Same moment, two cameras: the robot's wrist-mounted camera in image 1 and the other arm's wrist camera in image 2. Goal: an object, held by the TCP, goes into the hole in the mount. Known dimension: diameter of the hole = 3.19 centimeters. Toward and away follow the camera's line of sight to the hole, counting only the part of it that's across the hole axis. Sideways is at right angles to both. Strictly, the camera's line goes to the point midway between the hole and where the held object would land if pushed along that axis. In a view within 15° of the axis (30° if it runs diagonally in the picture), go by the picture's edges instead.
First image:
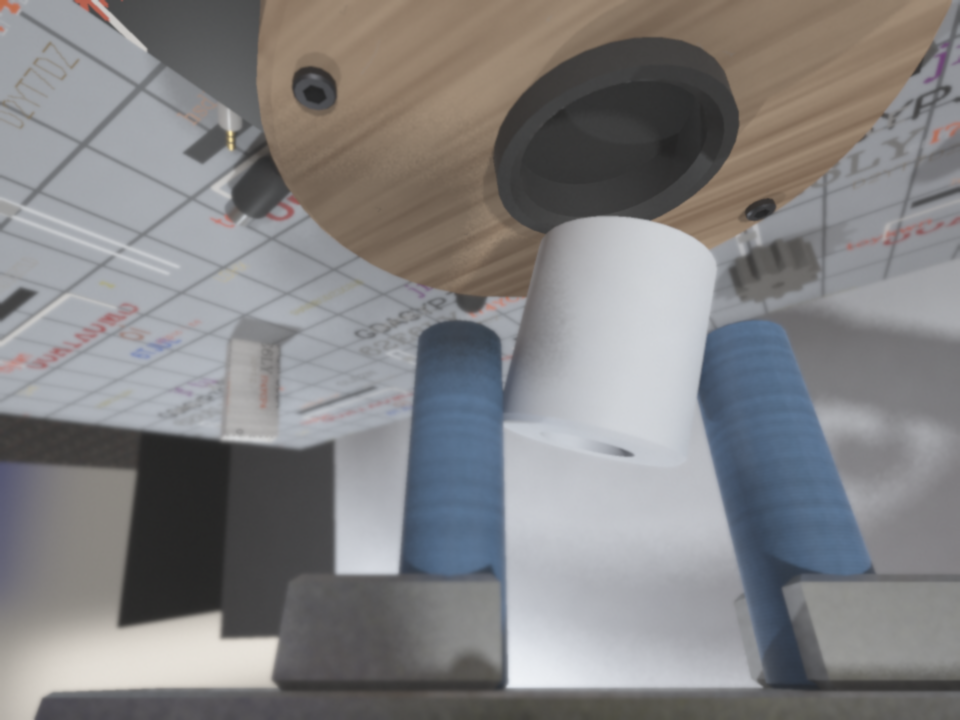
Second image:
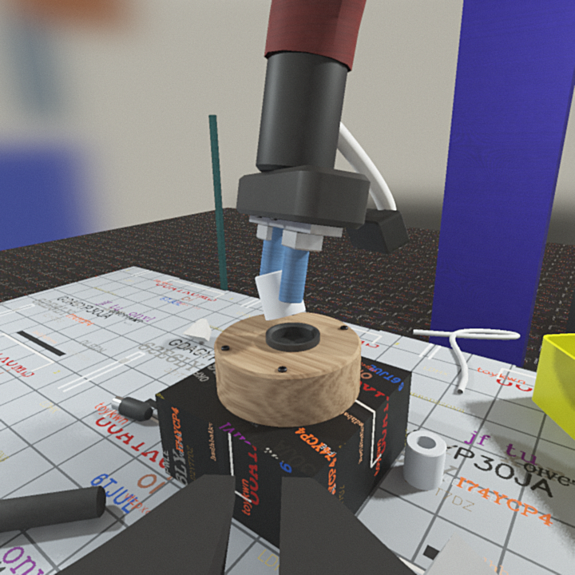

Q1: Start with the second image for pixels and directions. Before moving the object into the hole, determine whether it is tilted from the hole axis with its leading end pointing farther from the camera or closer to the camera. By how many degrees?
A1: Closer, 17°

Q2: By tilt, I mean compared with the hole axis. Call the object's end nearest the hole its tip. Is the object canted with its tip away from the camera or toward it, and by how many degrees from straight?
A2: Tip toward the camera, 17°

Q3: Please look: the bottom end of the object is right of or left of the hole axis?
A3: Left

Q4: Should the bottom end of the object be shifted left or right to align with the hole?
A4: Right

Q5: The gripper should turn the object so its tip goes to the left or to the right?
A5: So the tip goes to the left.

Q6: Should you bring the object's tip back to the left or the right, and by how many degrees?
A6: The left, 13°

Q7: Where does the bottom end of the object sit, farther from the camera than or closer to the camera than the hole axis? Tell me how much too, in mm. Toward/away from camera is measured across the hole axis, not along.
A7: Closer, 1.9 mm

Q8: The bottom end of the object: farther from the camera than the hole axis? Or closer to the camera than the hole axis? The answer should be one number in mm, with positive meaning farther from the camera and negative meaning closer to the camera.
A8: -1.9
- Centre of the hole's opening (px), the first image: (613, 169)
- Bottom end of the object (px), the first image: (623, 264)
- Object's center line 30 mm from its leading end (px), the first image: (588, 434)
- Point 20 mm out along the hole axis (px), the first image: (638, 270)
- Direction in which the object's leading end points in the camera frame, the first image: [0.25, -0.94, 0.23]
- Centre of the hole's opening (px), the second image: (292, 333)
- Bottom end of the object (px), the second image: (285, 314)
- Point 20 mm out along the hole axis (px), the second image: (292, 308)
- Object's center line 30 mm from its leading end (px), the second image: (275, 274)
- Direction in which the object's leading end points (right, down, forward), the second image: [0.25, 0.97, 0.03]
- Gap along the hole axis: 15.6 mm
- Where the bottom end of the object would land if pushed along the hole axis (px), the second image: (285, 334)
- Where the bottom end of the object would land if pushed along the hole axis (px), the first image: (605, 190)
